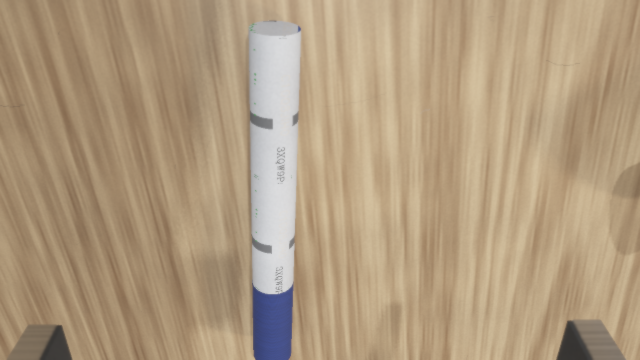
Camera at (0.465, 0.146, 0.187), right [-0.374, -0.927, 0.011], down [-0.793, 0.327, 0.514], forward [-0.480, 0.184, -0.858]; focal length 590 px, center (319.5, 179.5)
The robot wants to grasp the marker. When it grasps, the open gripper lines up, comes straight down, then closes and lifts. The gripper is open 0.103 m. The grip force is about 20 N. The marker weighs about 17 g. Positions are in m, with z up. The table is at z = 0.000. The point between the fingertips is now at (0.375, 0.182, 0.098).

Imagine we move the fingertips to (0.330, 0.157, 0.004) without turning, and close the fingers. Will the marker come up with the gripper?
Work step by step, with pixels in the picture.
Open fingertips: (284, 223) and (555, 221)
Their height above the table: 0.004 m
Way in: a finger hits the marker at (271, 263).
Answer: No

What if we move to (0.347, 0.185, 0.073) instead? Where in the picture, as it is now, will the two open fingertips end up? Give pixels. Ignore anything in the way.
(157, 356) and (535, 353)
